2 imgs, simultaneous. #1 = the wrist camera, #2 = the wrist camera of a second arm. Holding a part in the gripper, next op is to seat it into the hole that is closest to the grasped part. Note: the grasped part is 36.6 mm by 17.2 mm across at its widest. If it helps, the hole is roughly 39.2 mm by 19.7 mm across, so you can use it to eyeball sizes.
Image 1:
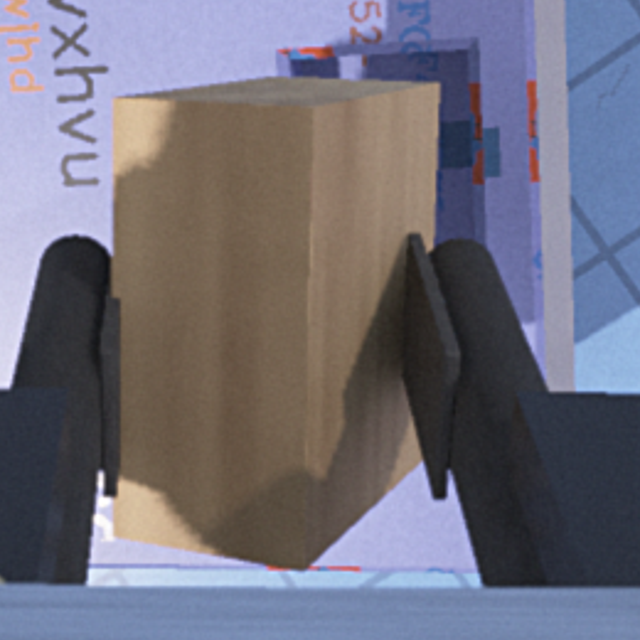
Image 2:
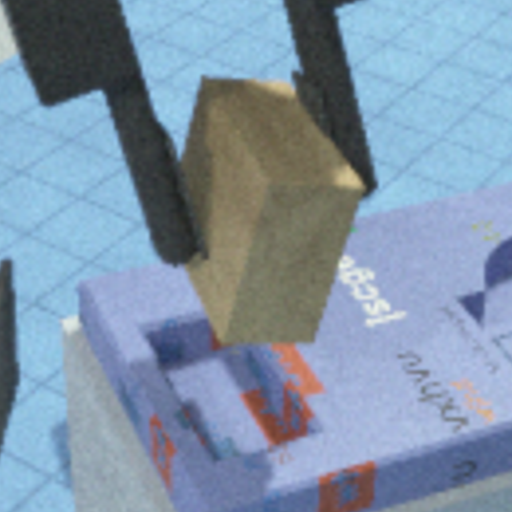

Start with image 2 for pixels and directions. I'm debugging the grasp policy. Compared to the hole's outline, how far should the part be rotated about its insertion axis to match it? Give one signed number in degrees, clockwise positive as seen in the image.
-4°

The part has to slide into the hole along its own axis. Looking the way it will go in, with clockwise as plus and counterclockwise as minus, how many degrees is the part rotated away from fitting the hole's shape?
+4°

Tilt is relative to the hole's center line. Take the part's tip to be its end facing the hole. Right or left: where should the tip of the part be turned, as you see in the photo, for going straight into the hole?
right

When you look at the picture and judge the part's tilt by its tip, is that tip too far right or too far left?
The tip is too far left.

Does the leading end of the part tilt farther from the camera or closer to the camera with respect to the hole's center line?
Closer
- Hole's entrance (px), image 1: (384, 231)
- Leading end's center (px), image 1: (348, 267)
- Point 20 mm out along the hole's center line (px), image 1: (365, 263)
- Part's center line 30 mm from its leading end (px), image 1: (219, 328)
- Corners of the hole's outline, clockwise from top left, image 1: (287, 59), (467, 49), (481, 400), (307, 402)
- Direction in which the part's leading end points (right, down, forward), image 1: [0.42, -0.15, 0.89]
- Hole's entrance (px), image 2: (226, 376)
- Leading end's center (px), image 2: (235, 284)
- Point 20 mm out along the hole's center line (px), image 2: (227, 292)
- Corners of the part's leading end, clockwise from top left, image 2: (163, 227), (247, 230), (313, 345), (221, 345)
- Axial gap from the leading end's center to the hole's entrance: 21.5 mm
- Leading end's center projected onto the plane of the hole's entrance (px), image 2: (233, 374)
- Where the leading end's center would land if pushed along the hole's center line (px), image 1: (370, 232)

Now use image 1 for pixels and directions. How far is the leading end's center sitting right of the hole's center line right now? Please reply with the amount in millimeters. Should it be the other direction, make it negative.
-1.5
